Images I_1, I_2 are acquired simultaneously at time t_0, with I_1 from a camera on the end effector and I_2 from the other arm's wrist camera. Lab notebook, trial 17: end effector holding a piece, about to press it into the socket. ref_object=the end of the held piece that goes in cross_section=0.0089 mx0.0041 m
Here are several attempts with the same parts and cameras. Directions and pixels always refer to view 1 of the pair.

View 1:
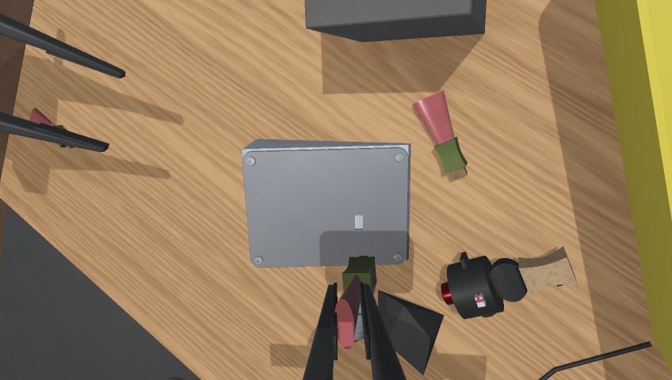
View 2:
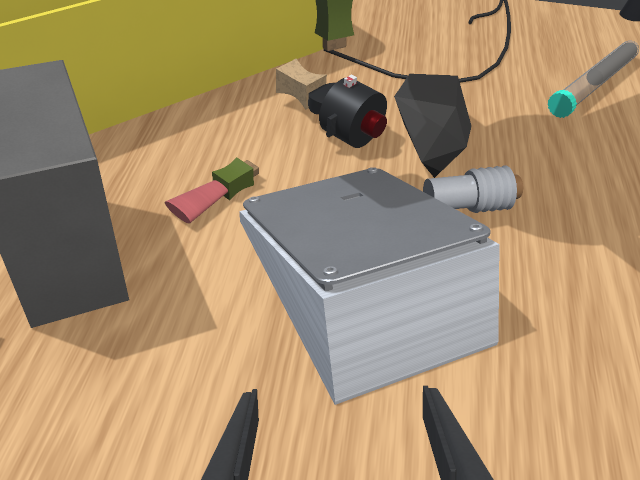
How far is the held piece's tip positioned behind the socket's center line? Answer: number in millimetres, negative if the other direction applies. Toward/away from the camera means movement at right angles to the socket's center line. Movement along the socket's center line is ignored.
-2.3
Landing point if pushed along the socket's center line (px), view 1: (357, 218)

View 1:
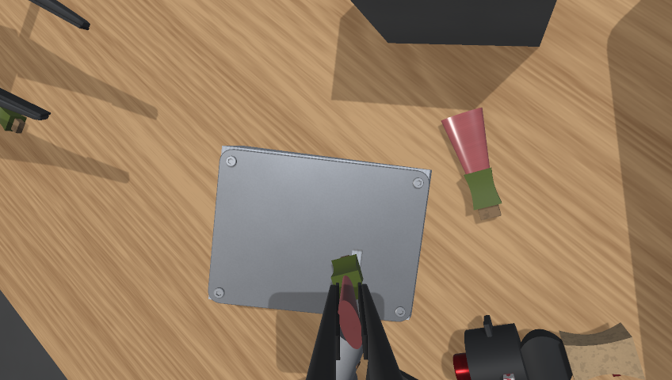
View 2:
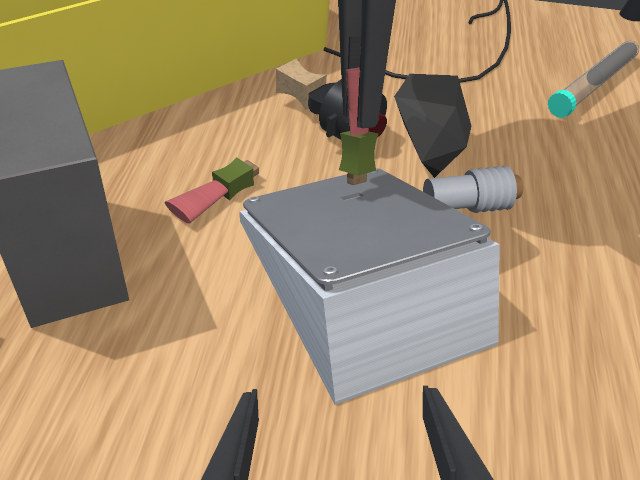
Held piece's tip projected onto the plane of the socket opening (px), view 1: (346, 259)

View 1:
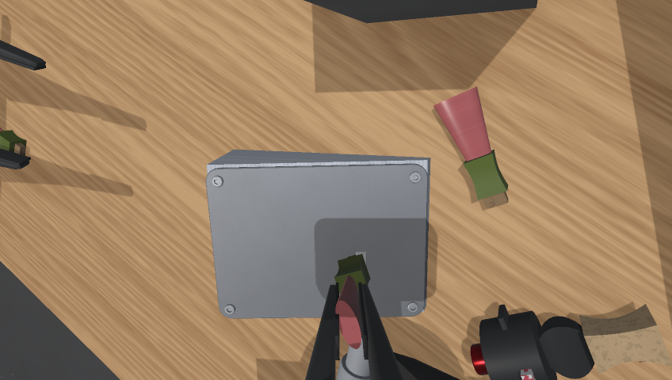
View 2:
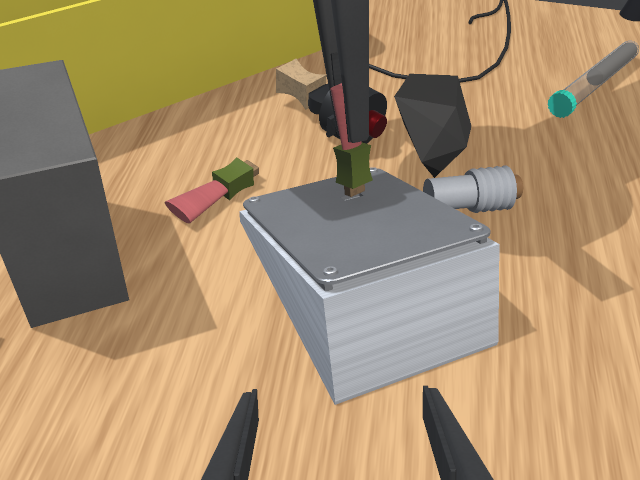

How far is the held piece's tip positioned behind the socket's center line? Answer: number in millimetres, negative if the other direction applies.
0.0
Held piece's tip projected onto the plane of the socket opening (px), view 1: (354, 262)

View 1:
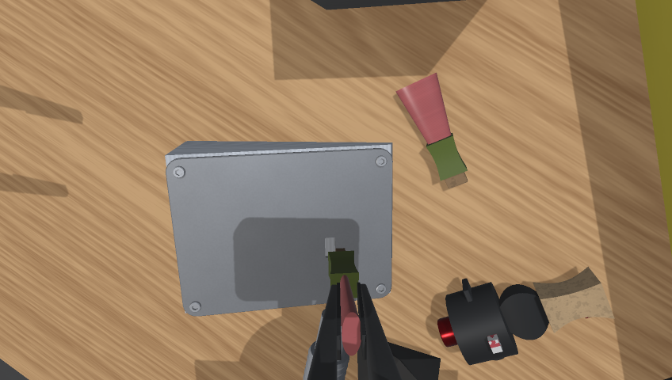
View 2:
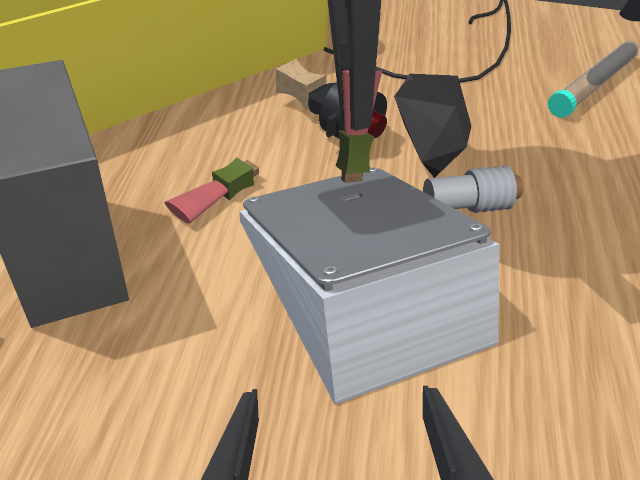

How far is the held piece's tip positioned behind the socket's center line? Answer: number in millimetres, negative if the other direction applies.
3.0
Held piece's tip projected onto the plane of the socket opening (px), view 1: (338, 251)
